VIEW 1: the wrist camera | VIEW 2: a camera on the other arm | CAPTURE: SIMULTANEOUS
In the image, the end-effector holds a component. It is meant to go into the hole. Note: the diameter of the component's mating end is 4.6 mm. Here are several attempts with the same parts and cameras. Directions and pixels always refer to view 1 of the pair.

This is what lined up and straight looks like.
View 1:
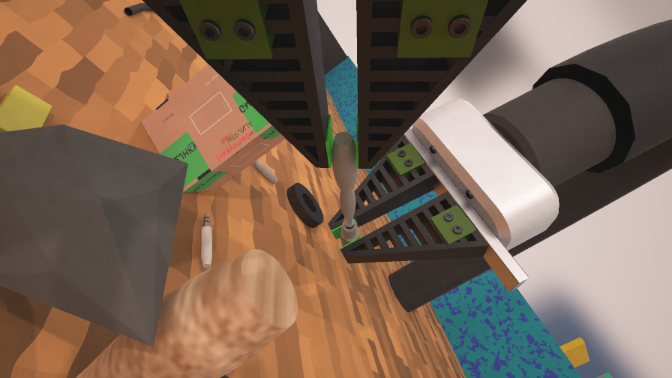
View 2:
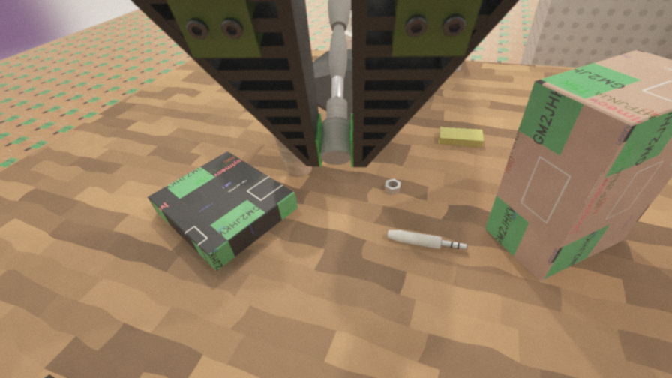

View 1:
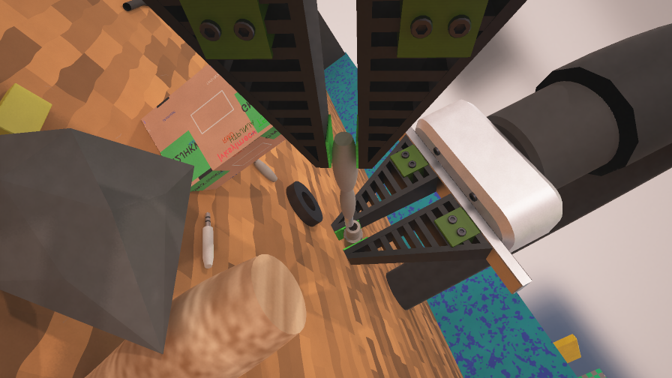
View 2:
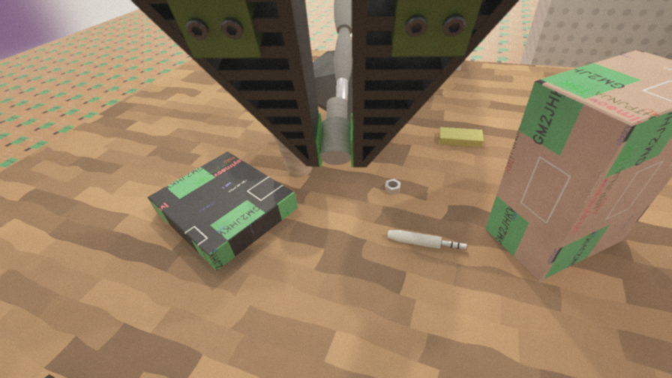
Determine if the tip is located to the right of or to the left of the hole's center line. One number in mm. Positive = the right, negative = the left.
-2.0
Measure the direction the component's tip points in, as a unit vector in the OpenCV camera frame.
[0.06, 0.53, 0.84]

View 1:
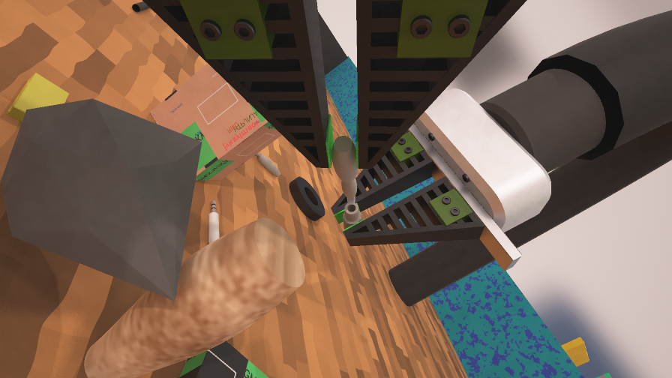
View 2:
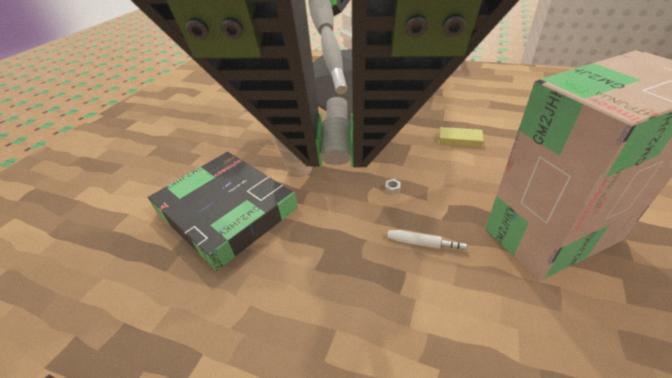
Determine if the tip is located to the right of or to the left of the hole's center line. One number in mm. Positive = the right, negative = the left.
0.2
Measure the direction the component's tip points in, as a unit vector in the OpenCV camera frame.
[0.08, 0.32, 0.94]

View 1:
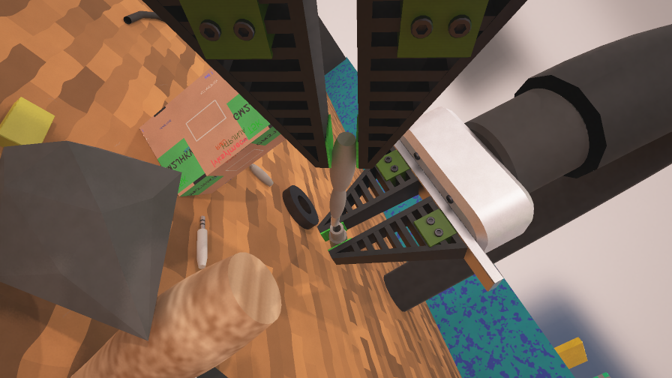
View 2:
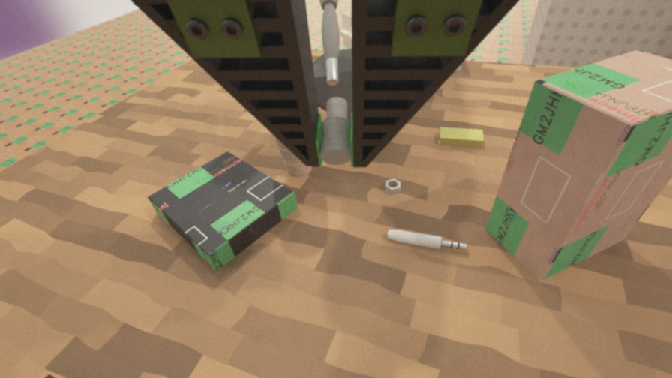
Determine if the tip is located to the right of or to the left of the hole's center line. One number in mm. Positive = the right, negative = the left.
-0.7
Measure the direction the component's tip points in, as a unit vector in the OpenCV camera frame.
[-0.07, 0.53, 0.85]

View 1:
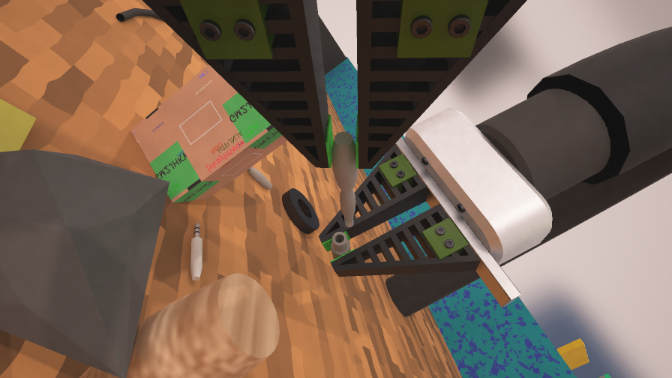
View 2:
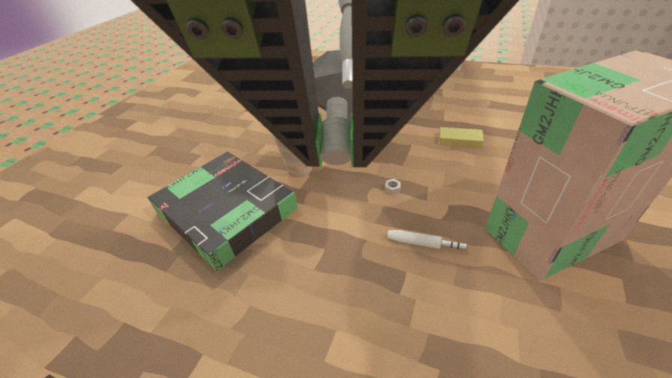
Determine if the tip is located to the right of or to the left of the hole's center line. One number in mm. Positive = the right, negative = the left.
5.9
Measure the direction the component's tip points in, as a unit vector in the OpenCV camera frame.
[0.06, 0.53, 0.84]
